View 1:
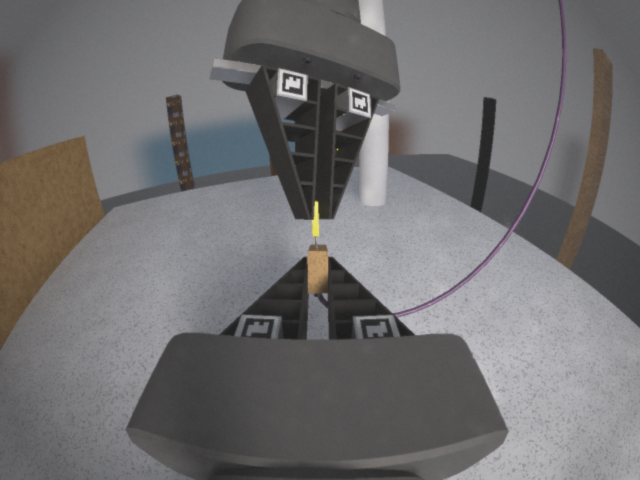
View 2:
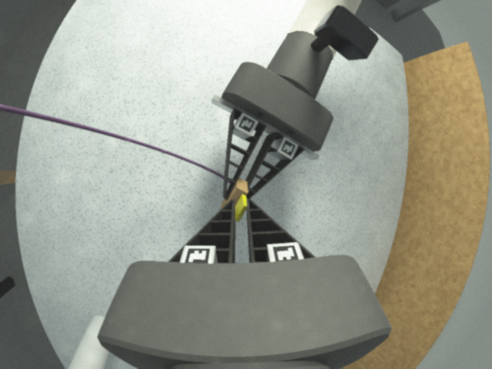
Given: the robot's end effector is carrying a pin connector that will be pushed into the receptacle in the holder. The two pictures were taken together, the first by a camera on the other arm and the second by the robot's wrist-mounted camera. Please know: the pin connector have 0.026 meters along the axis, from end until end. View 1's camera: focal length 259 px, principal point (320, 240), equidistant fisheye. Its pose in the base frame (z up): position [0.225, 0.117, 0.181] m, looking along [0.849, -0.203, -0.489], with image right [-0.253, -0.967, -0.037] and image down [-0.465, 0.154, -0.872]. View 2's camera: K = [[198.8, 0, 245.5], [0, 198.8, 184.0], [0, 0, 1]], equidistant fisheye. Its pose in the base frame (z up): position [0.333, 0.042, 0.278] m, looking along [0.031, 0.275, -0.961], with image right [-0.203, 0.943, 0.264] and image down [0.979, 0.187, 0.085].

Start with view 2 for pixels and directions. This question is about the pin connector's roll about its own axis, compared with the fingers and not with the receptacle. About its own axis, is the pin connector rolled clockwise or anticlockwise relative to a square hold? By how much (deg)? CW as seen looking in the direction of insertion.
clockwise, 28 deg
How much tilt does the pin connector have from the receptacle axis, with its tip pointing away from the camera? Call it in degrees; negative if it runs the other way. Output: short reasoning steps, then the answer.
If it were straight, the pin connector would be seen about 30° from end-on
It's seen about 28° from end-on
Its rear end leans 30 - 28 = 2° nearer to the camera, so its tip points further from the camera
=> 2
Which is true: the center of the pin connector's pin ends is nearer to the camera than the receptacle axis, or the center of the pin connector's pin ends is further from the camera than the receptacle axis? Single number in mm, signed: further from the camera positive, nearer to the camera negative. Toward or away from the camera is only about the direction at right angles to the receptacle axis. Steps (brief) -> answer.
View 2: tip at (239, 199), receptacle at (235, 201)
View 1: tip at (316, 245), receptacle at (317, 248)
Let g be the gap along the axis, d the offset away from view 2's camera, and s the offset to the right in view 2
s ≈ 3.1 mm
In view 2 it looks -2.5 mm out along the axis: 0.51 g + 0.86 d - 0.01 s = -2.5
In view 1 it looks 1.7 mm out along the axis: 0.99 g + 0.11 d - 0.06 s = 1.7
Solving: g = 2.4 mm, d = -4.3 mm
=> -4.3
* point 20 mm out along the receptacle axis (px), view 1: (317, 215)
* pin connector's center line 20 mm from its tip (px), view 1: (314, 211)
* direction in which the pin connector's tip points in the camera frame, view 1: [0.04, 0.99, 0.15]
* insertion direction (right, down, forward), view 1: [0.00, 1.00, 0.09]
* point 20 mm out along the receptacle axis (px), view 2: (235, 213)
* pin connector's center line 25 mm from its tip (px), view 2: (241, 213)
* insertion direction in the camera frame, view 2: [-0.03, -0.43, 0.90]
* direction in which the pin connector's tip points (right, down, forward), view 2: [-0.10, -0.40, 0.91]
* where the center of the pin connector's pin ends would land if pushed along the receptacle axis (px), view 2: (239, 197)
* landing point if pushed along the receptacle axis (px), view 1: (316, 249)
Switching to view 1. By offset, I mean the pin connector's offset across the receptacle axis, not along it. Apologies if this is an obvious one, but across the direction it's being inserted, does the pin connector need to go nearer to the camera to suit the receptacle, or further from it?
further
